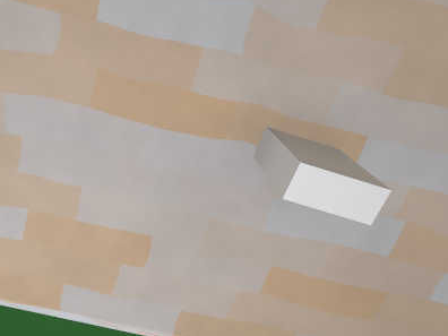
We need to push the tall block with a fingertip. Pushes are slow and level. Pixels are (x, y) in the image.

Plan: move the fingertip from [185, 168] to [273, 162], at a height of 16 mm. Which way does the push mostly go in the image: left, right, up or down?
right

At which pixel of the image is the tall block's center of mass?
[313, 171]

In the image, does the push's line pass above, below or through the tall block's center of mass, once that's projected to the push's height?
Through it

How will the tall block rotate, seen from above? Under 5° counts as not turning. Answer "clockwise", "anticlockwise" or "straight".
straight
